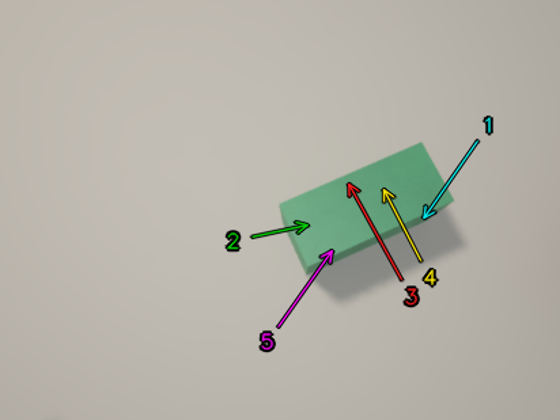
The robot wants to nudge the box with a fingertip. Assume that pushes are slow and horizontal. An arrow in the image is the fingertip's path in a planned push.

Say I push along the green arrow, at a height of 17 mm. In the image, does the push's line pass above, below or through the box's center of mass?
Through it

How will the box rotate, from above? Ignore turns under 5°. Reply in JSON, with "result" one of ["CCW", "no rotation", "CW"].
{"result": "no rotation"}
